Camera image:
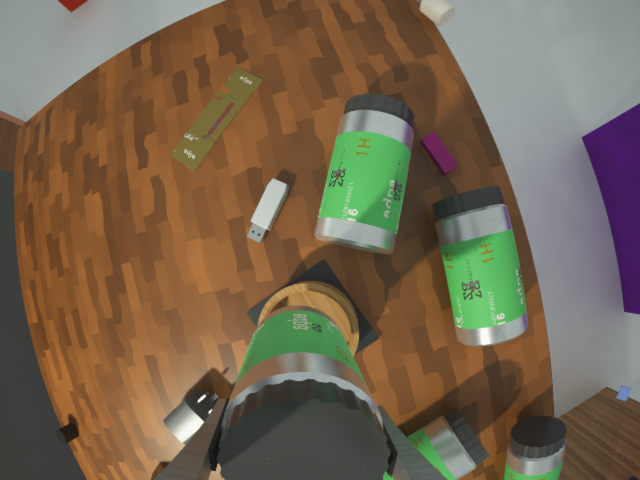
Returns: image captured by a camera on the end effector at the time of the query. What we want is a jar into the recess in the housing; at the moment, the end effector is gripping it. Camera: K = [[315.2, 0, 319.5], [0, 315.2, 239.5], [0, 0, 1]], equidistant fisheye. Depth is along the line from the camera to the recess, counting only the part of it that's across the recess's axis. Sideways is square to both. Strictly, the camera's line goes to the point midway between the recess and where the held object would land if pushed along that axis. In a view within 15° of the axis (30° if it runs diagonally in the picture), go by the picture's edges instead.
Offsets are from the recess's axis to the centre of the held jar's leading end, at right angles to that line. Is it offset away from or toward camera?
Away
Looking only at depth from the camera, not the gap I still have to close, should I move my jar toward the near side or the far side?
Toward the near side.
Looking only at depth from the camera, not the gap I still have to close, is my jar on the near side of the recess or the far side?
It's on the far side.
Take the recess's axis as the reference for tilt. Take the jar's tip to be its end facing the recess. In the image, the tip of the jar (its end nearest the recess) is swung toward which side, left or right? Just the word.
left
